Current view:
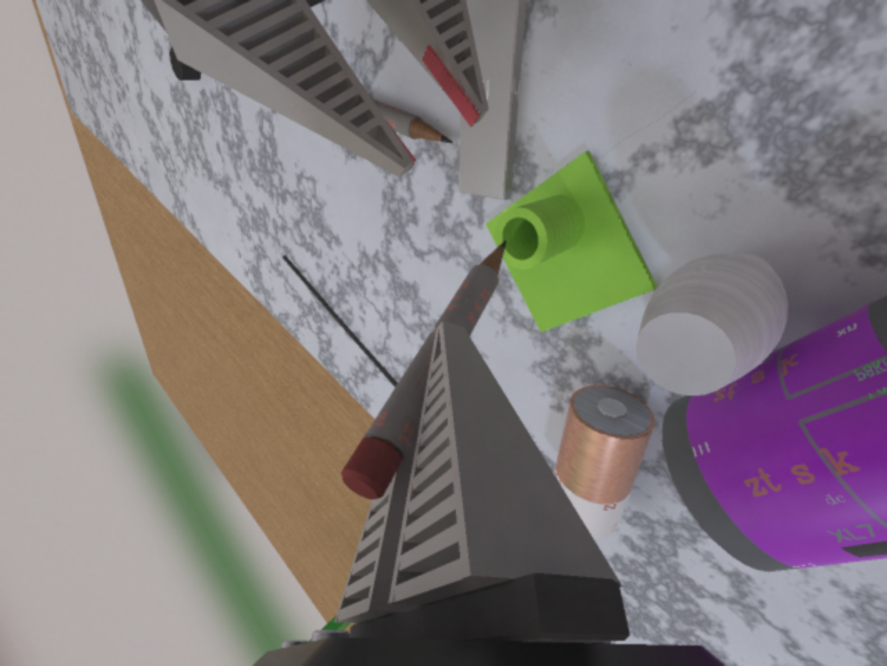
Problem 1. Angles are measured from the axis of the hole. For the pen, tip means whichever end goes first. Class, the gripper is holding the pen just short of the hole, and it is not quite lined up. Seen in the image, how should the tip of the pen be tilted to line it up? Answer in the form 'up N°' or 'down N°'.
down 21°
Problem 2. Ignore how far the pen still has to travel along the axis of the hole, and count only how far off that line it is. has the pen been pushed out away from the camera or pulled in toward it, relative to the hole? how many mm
pushed out away from the camera, 4.1 mm
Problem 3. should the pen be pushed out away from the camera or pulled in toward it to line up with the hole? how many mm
pulled in toward the camera, 4.1 mm
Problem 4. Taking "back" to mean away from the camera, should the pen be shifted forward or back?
forward
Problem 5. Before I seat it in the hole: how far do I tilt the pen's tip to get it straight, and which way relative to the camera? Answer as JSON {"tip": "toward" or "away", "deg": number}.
{"tip": "toward", "deg": 9}
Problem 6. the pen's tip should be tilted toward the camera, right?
yes
